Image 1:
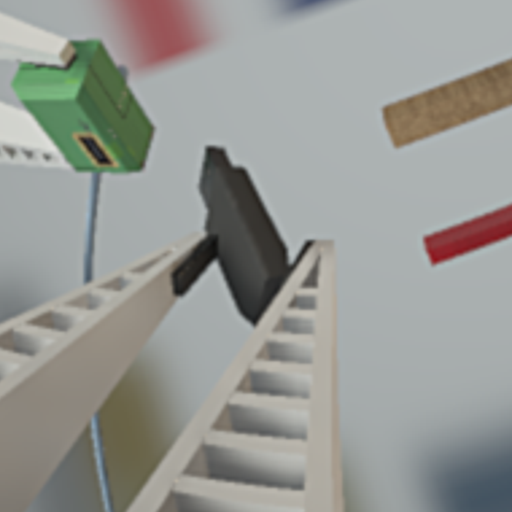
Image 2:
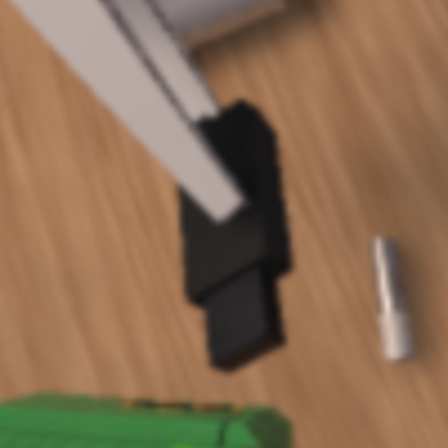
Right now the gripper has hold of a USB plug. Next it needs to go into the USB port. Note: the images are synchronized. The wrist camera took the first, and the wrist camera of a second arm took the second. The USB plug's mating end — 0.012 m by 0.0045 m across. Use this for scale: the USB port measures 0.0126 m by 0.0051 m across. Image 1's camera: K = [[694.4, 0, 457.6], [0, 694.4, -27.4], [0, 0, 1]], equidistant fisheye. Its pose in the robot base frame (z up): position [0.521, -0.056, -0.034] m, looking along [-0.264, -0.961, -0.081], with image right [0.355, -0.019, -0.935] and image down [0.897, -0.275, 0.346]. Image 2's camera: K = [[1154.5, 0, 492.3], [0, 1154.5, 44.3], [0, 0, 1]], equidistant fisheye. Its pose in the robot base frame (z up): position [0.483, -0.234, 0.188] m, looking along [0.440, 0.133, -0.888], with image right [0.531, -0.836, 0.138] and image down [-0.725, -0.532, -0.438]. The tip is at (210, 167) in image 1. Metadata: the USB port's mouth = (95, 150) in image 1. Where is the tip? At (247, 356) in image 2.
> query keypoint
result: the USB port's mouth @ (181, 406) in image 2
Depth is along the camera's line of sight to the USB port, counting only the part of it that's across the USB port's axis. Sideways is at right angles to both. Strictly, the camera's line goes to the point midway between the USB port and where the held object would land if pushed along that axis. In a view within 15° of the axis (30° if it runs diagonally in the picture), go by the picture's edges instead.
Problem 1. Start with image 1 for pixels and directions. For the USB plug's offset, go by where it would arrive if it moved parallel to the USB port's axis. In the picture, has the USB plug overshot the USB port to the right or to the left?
It has overshot to the right.
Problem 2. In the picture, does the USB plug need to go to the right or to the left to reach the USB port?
It needs to go to the left.
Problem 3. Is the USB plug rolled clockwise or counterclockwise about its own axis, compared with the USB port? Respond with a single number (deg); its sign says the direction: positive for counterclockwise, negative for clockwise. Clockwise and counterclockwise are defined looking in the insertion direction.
-31
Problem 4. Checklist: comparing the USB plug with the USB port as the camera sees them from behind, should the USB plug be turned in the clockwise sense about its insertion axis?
No
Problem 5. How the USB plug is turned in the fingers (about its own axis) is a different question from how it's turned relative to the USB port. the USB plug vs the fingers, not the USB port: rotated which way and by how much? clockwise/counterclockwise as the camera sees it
clockwise, 22°
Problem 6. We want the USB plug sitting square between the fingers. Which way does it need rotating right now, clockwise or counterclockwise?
It needs rotating counterclockwise, by 22°.
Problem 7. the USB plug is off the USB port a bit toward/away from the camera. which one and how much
toward, 16.2 mm
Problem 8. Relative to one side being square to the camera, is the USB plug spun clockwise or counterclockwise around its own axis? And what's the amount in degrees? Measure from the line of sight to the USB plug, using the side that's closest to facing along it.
Clockwise, 28°
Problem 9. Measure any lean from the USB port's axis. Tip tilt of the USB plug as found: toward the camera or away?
As found, the tip is tilted 29° away from the camera.
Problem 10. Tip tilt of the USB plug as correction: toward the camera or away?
As correction, the tip should be tilted 29° toward the camera.
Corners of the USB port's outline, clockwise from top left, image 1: (75, 135), (92, 135), (115, 165), (98, 165)
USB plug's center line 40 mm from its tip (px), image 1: (265, 287)
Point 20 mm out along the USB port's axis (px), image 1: (72, 220)
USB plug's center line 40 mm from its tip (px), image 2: (225, 143)
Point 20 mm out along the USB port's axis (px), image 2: (183, 238)
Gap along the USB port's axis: 3.7 mm
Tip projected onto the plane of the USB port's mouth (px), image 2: (247, 382)
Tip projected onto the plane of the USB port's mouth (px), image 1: (213, 154)
